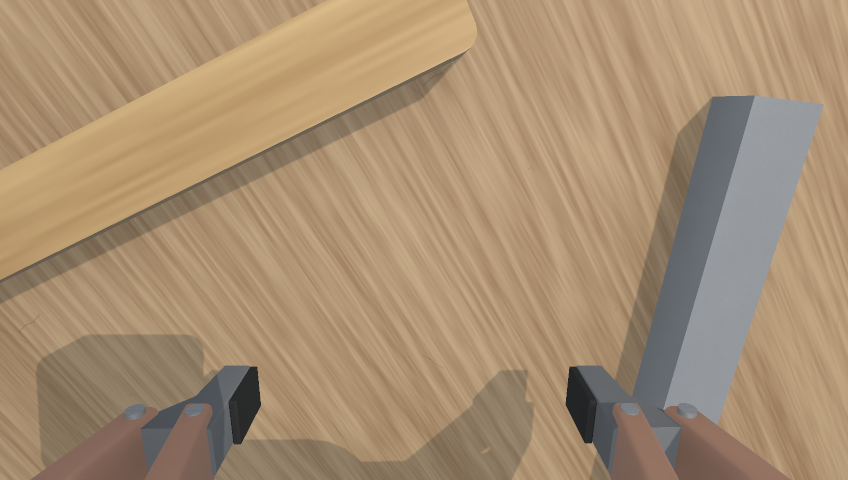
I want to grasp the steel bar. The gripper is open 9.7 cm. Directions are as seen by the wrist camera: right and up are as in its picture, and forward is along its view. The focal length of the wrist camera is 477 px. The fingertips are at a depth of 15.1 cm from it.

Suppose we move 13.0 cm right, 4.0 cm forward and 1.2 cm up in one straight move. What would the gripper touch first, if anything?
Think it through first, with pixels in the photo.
Path of the gripper's tip: (414, 385) to (740, 324)
Height above the table: 3.0 cm to -1.0 cm
After 3.3 cm, a finger hits the steel bar at (680, 350).
Answer: The steel bar
